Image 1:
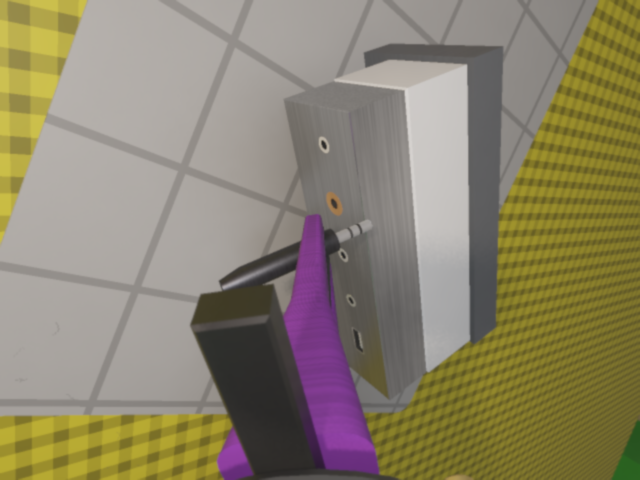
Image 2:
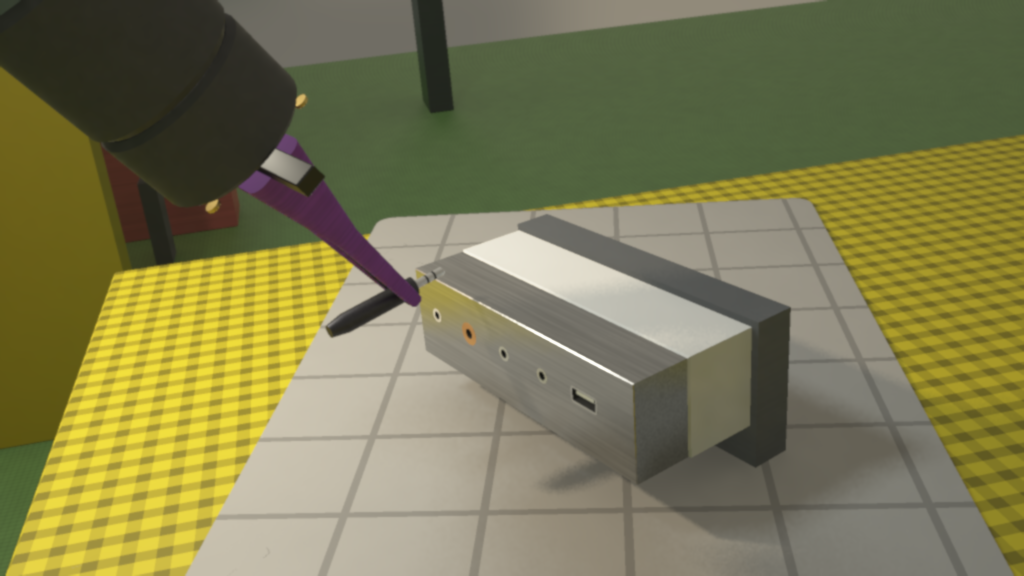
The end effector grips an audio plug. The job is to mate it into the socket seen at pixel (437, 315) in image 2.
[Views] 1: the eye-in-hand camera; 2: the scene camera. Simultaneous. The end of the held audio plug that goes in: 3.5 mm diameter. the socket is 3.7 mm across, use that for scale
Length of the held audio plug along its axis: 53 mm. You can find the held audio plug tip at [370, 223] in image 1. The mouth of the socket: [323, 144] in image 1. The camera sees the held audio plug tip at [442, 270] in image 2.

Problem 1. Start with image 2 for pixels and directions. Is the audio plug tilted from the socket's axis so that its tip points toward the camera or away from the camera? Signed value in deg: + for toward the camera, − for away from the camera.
3.6
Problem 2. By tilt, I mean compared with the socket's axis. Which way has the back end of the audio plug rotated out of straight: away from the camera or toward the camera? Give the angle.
Away from the camera, 3.6°
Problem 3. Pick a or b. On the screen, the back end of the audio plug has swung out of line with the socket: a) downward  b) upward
a
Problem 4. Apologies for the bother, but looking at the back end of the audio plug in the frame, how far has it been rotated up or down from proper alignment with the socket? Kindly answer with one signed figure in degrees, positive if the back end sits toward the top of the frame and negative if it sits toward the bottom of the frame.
-7.9°
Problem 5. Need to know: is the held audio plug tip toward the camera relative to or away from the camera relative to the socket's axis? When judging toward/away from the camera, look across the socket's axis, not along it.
toward
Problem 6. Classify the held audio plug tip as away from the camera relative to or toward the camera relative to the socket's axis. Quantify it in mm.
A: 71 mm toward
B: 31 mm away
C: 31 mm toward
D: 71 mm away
C
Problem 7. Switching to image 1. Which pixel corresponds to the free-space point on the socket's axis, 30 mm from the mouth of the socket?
[253, 174]
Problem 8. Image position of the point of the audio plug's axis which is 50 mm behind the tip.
[230, 284]
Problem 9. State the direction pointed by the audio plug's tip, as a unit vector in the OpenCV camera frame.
[0.87, -0.38, 0.31]
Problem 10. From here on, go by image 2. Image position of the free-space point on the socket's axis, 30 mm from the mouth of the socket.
[375, 338]
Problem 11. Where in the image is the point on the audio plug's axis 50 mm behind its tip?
[334, 328]
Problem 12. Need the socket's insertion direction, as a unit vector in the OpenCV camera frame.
[0.80, -0.30, 0.51]
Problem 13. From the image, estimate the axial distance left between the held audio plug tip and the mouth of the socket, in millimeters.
6 mm
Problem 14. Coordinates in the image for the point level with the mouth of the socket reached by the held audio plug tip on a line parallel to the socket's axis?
[456, 265]
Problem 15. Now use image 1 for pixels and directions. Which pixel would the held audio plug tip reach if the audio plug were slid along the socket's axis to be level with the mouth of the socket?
[384, 216]
